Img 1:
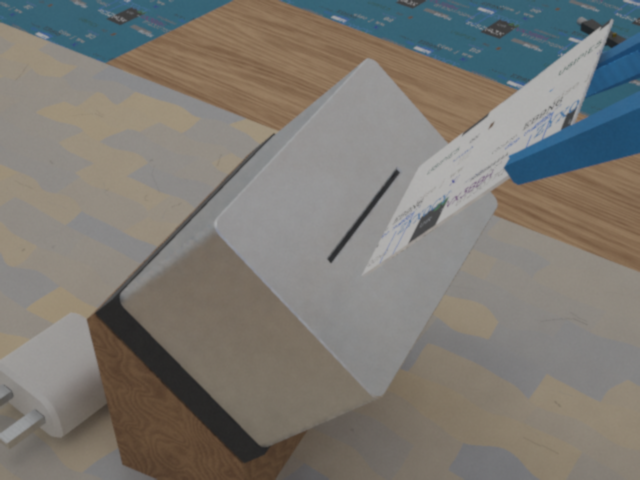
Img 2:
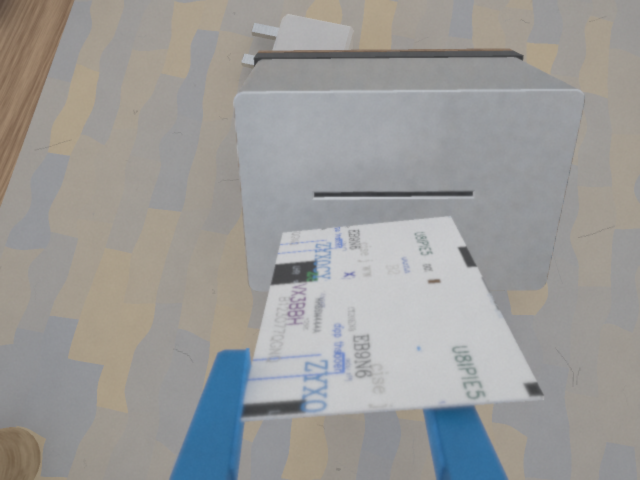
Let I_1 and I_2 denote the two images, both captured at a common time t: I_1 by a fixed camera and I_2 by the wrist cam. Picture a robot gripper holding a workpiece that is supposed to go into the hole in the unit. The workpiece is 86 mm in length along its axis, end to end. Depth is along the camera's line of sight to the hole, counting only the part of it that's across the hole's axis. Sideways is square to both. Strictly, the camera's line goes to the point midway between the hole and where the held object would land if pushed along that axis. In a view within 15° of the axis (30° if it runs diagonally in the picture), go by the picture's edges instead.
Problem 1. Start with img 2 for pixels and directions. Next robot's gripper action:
Swing the workpiece's rear end 4° away from the camera, pivoting on its tip. Turn it 6° clockwise, as seen from its rear end. Shift the workpiece 11 mm right and 1 mm toward the camera. Then guide it straight in.
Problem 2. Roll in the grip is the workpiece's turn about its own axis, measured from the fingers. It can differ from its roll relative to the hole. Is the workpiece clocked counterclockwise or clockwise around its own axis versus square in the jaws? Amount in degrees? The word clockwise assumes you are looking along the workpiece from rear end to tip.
Counterclockwise, 7°
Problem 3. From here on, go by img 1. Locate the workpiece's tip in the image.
(392, 219)
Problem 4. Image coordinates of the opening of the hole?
(366, 212)
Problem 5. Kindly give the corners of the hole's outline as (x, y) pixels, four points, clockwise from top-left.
(397, 168), (400, 172), (332, 262), (329, 257)
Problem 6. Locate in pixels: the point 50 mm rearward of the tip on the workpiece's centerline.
(497, 142)
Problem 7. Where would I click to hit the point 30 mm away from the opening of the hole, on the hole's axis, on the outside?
(426, 174)
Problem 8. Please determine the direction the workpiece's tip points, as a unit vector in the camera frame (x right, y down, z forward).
[-0.54, 0.42, 0.73]
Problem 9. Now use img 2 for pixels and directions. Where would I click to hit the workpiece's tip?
(365, 225)
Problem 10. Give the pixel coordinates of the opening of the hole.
(393, 195)
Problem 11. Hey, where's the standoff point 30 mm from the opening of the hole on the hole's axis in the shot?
(404, 234)
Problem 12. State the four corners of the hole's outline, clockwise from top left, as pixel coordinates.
(315, 193), (472, 192), (471, 197), (315, 197)
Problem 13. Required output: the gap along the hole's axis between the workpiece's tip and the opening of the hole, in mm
16 mm
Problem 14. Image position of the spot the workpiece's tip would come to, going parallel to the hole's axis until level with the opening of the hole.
(362, 205)
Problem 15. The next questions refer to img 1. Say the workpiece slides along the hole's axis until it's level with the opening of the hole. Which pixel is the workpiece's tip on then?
(361, 239)
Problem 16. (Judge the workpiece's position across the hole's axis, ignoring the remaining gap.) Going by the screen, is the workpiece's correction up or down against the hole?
The correction is up on the screen.
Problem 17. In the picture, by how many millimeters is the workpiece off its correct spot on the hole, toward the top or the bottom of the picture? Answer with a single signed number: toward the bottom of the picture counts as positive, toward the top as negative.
+6 mm
